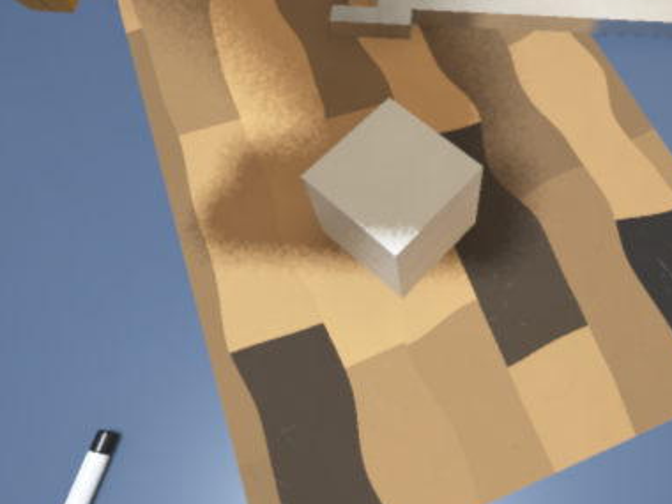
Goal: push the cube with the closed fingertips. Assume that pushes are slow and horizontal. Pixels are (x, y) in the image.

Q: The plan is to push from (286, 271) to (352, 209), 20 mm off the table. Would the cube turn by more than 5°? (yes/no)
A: yes
